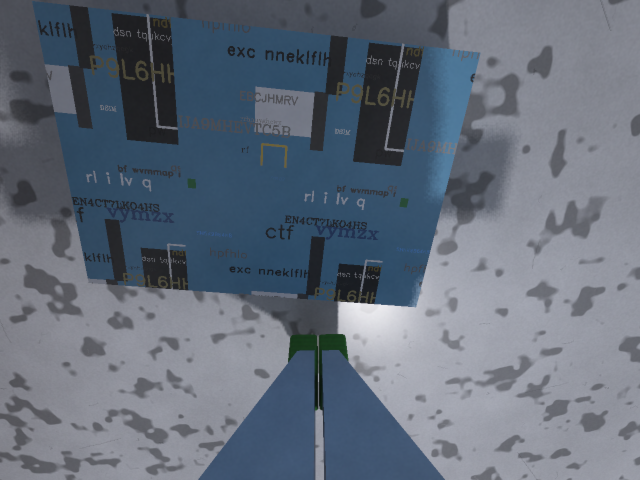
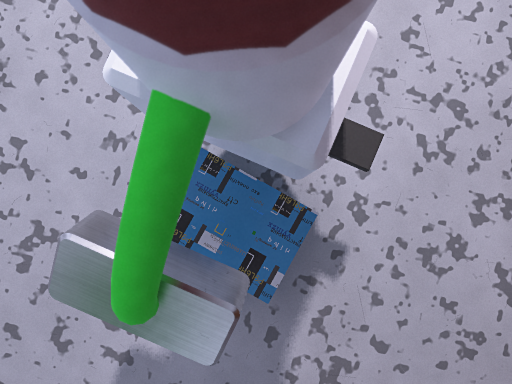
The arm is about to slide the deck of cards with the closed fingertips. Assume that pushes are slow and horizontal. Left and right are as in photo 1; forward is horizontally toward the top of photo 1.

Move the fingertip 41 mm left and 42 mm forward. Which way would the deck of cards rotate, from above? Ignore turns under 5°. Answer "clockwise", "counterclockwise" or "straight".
clockwise
